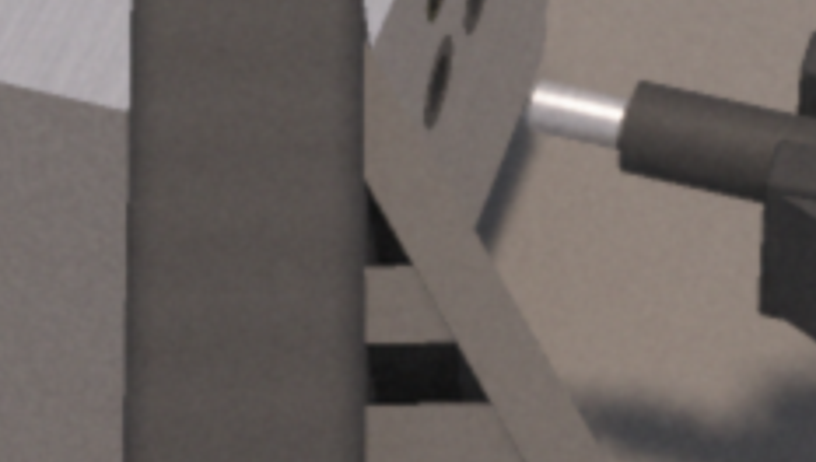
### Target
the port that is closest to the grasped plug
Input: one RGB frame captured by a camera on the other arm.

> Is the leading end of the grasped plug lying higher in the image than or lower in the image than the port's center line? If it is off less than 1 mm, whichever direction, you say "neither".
neither
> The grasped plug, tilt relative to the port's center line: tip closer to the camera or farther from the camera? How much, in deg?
2° farther
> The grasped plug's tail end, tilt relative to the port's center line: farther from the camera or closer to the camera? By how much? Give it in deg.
2° closer
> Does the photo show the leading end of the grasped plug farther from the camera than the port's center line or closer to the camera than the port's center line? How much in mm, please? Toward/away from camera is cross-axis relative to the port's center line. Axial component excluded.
0 mm
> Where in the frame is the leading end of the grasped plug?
(529, 103)
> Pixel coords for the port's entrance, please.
(438, 82)
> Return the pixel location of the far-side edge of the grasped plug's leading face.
(533, 104)
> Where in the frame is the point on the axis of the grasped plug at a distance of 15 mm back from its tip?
(668, 134)
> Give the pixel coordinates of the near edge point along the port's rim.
(432, 81)
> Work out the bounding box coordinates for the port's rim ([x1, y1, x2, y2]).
[429, 53, 446, 111]
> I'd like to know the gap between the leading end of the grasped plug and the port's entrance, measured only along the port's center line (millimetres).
10
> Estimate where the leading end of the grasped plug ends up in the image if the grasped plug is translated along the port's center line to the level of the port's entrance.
(438, 82)
